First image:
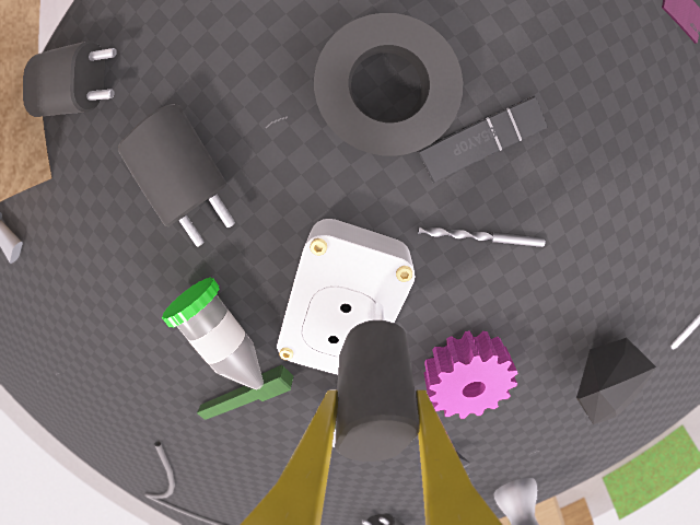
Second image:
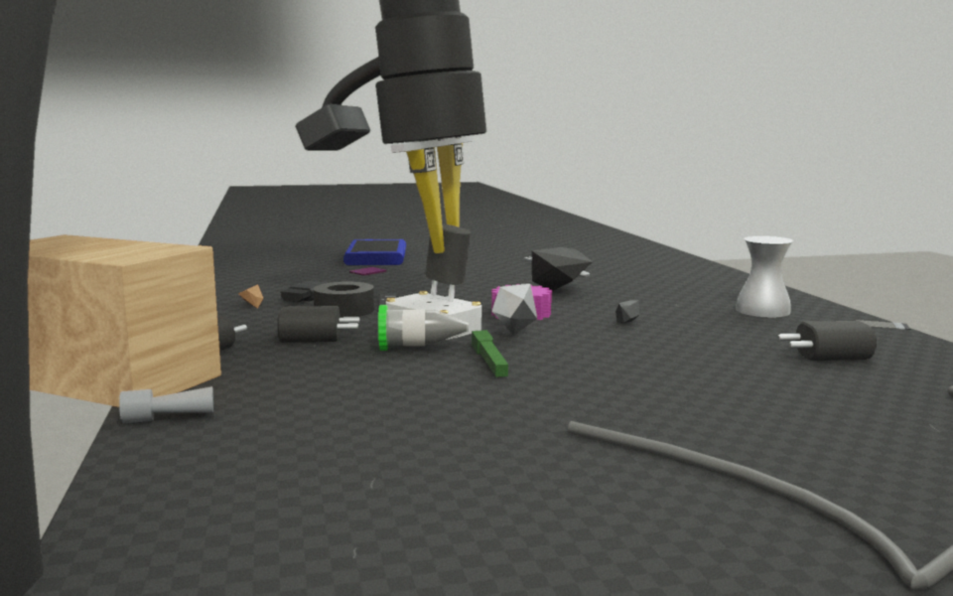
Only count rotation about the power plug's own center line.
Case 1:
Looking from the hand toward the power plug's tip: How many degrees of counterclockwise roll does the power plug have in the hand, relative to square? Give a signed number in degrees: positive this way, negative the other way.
-19.2
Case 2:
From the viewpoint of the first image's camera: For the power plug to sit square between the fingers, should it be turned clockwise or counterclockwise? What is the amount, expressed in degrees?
counterclockwise, 19.2°
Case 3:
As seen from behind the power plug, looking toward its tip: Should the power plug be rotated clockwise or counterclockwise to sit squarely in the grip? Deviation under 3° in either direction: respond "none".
counterclockwise
